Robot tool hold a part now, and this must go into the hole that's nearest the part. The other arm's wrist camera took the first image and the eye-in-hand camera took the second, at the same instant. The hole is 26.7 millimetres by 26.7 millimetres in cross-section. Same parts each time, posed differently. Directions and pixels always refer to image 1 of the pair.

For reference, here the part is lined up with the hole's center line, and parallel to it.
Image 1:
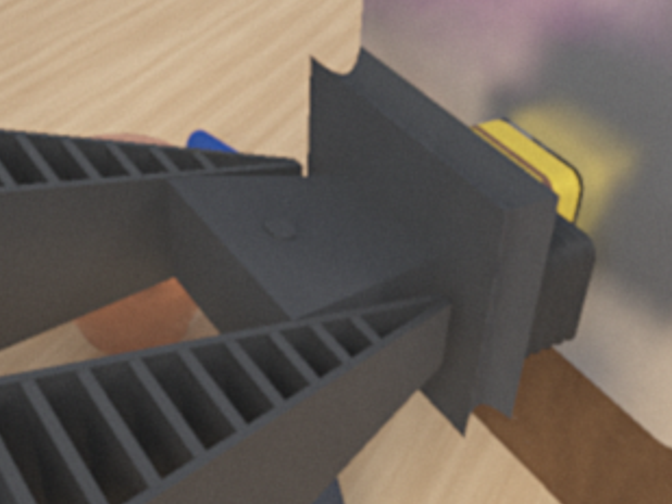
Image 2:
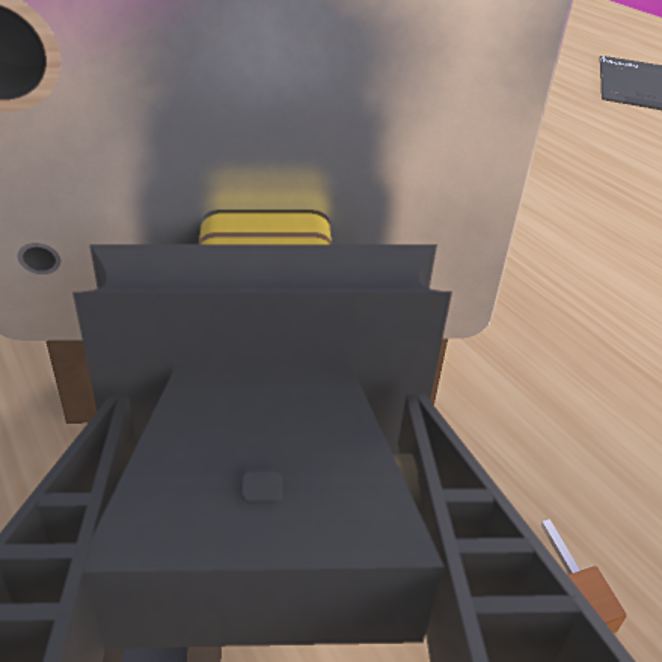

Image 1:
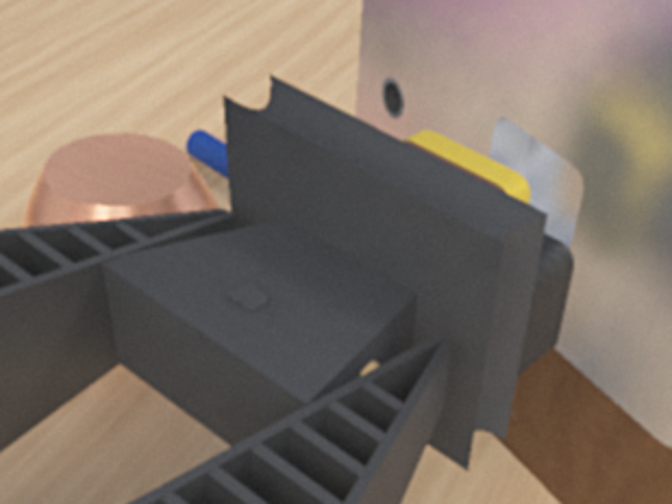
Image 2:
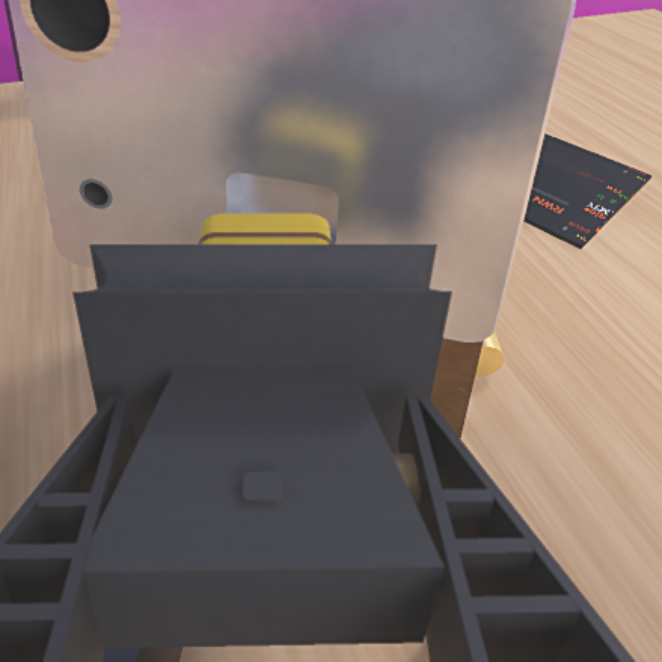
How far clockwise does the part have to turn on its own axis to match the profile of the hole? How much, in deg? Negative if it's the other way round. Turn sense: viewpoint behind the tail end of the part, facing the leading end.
0
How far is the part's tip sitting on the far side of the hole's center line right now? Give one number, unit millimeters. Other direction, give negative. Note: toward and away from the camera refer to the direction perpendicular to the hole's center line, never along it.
-2.2
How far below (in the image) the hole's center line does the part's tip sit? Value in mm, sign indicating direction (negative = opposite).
-1.8
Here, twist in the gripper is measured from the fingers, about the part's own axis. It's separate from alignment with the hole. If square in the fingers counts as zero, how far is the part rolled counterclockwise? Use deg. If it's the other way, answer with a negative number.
0
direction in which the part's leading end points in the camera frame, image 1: [0.65, -0.50, 0.58]

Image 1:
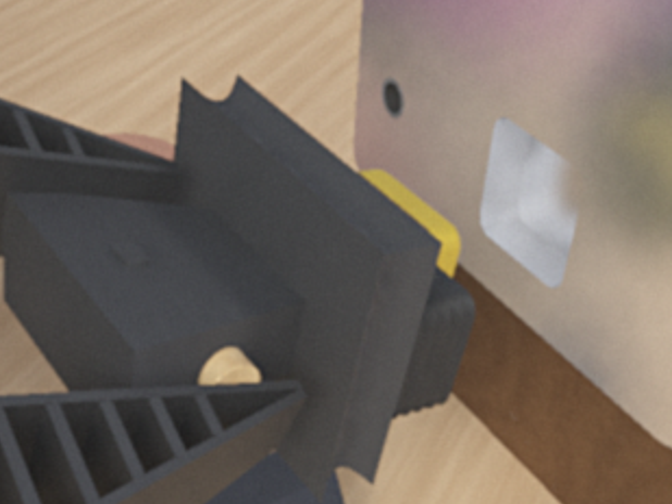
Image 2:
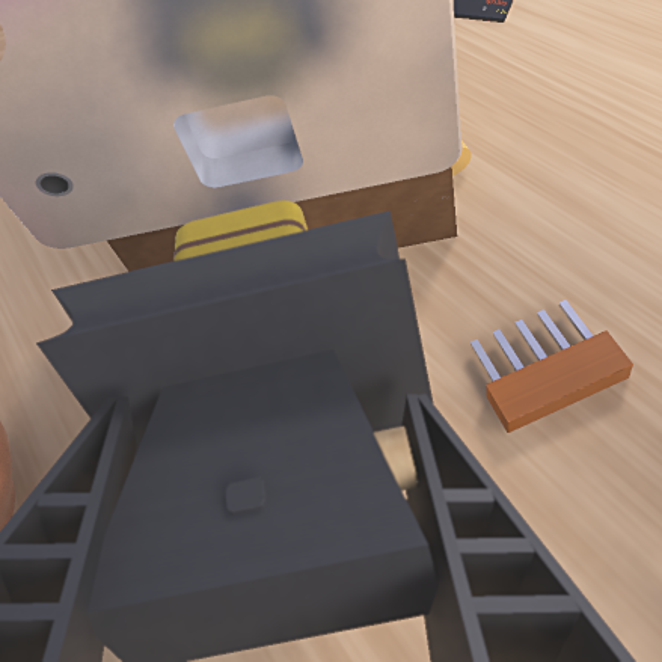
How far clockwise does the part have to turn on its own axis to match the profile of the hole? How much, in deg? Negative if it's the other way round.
0
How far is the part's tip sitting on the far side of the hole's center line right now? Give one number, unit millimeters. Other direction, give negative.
2.0
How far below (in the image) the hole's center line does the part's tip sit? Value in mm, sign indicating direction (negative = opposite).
3.3
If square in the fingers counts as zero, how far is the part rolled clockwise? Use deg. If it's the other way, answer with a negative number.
-15
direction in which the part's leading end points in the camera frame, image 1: [0.77, -0.23, 0.60]
